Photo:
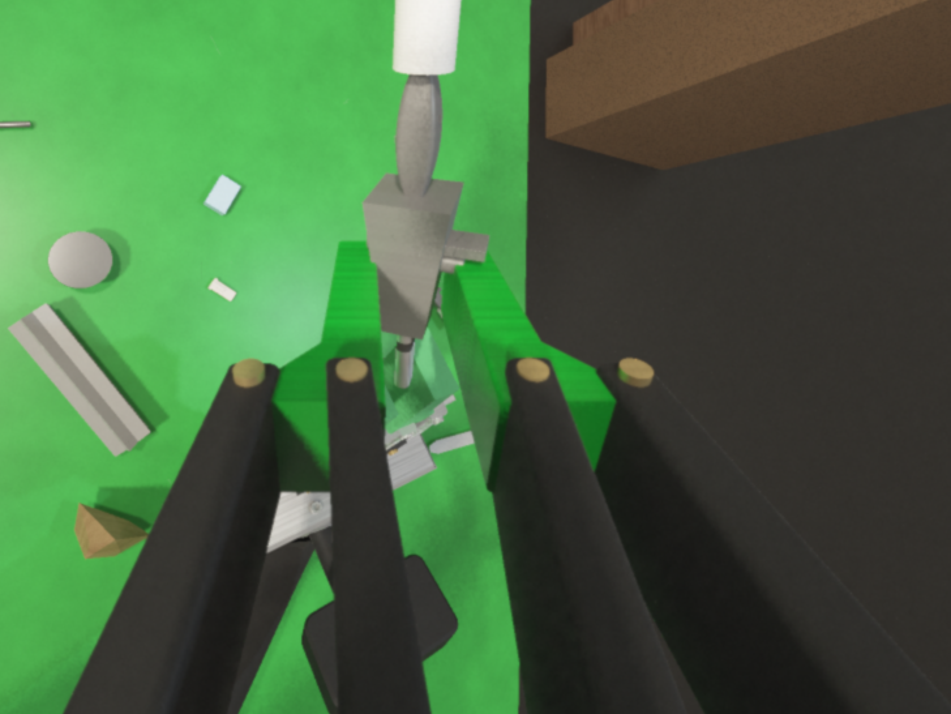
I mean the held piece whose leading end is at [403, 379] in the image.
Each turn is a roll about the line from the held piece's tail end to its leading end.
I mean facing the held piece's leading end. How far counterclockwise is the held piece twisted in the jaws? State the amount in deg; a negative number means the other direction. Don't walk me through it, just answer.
+18.2
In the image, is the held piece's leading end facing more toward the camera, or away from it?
away
